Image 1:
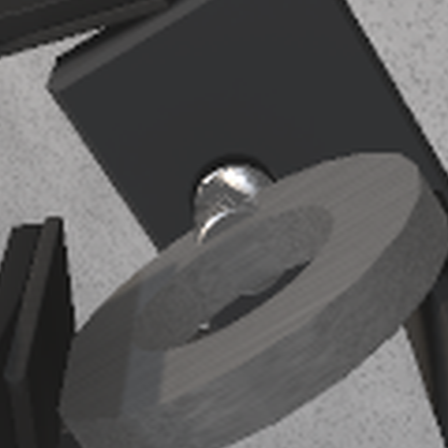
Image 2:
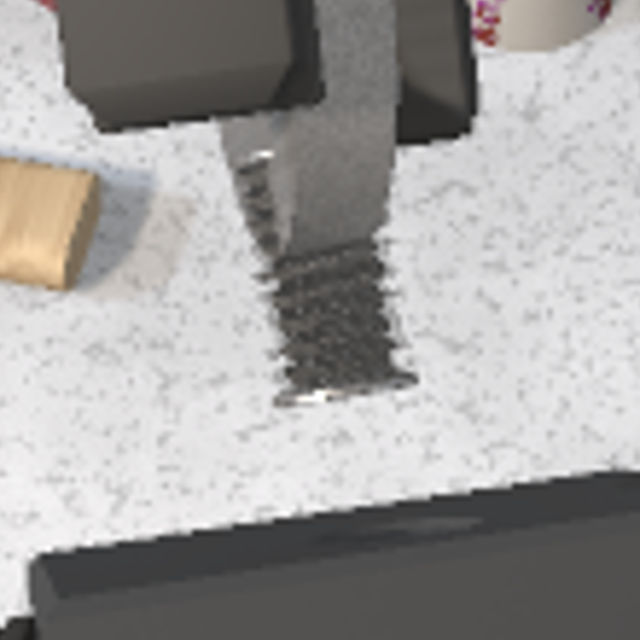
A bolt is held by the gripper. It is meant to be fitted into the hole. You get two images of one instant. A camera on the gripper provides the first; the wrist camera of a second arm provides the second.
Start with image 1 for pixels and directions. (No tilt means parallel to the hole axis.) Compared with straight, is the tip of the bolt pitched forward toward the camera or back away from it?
The tip is pitched back away from the camera.

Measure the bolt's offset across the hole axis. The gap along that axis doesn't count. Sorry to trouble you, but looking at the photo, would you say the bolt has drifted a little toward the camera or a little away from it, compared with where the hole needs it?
toward

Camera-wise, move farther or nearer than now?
Farther
